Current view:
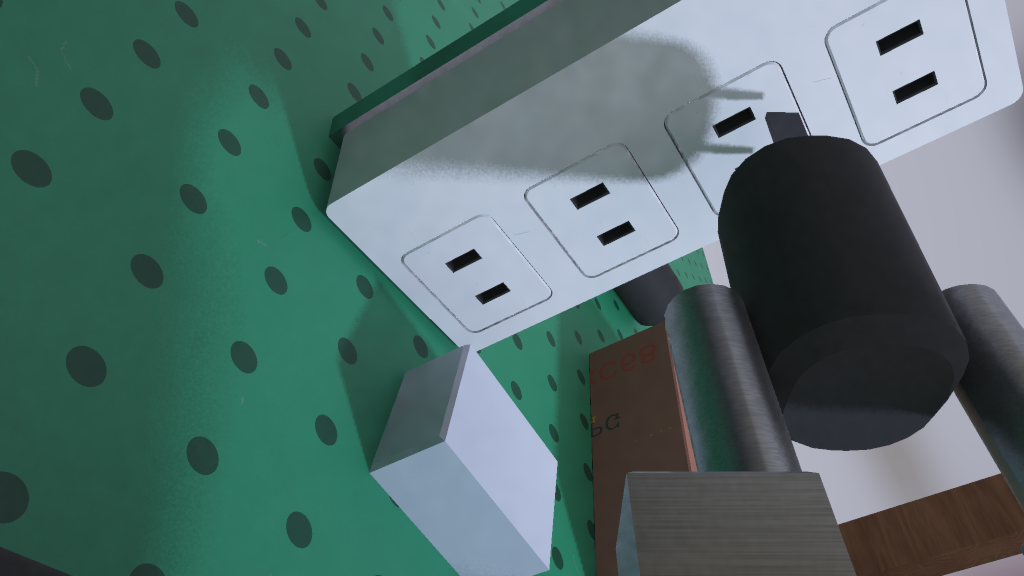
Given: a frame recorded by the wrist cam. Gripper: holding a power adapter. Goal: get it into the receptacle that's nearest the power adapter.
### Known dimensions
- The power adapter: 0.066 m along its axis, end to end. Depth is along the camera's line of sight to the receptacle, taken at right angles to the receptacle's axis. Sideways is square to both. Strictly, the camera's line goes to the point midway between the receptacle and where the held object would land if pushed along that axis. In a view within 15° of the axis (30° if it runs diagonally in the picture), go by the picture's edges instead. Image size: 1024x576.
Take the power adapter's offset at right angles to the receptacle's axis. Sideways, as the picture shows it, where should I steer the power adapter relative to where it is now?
Further left

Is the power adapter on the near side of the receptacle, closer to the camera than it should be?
Yes

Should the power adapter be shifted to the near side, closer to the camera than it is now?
No

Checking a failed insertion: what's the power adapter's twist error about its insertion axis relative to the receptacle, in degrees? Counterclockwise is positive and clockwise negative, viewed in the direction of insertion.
-32°

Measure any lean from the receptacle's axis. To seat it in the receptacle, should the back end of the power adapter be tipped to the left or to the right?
right

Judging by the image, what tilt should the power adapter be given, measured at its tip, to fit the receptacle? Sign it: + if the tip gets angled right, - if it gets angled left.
-4°
